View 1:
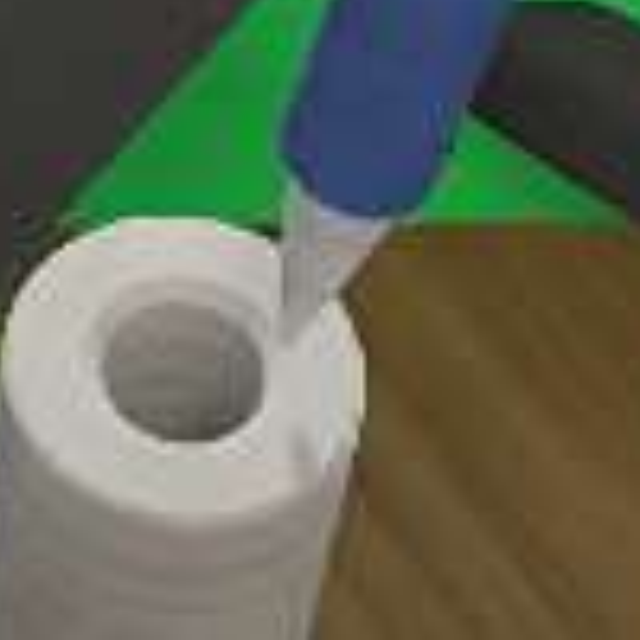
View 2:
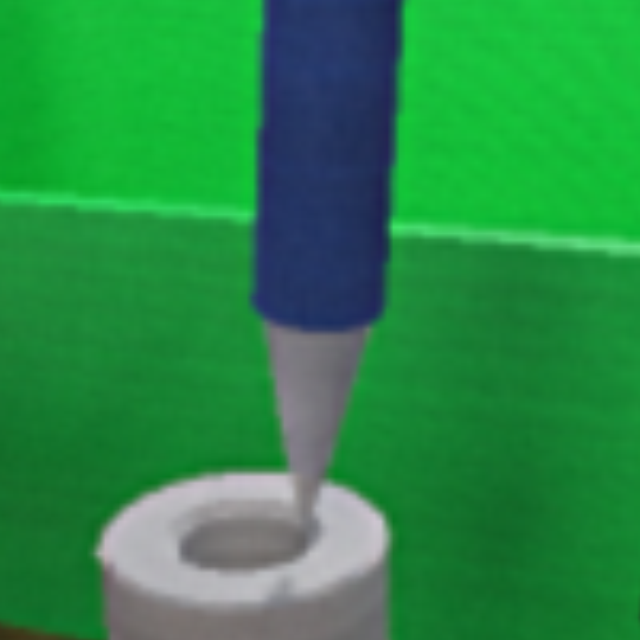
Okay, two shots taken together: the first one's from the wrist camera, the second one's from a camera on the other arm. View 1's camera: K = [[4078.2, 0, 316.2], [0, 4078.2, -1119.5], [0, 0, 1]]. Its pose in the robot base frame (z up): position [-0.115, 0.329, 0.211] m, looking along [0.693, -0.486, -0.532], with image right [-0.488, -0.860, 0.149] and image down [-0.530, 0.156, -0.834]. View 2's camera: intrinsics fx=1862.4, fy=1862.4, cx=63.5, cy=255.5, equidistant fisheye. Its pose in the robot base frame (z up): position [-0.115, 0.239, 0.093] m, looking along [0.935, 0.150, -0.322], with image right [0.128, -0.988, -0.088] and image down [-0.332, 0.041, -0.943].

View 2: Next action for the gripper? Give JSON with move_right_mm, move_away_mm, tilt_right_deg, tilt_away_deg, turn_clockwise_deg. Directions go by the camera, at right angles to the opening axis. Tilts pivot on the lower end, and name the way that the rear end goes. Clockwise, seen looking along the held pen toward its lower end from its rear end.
{"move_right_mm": -4.0, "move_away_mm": 2.6, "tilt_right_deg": -5, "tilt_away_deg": 3, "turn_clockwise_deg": 0}
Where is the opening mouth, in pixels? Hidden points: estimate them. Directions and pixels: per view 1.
(185, 361)
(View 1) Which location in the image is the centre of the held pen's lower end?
(284, 342)
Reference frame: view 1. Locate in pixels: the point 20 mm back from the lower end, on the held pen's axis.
(387, 79)
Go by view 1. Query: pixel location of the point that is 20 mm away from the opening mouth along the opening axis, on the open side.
(240, 95)
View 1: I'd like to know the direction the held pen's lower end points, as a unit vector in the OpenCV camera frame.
[-0.25, 0.82, 0.52]
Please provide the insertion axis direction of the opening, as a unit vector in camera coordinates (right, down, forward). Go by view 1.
[-0.15, 0.83, 0.53]
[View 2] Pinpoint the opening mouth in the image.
(243, 533)
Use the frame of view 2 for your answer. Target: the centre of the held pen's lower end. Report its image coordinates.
(304, 517)
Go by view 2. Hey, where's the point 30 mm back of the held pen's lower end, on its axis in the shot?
(330, 56)
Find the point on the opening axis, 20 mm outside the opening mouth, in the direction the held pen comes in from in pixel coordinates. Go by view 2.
(225, 241)
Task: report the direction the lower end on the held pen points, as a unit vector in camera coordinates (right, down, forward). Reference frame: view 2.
[0.00, 0.92, 0.38]
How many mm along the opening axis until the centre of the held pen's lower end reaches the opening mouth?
2 mm
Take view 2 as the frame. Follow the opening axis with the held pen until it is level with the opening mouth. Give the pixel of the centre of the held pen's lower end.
(306, 549)
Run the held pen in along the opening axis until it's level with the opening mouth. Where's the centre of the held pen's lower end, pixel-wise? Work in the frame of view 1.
(278, 370)
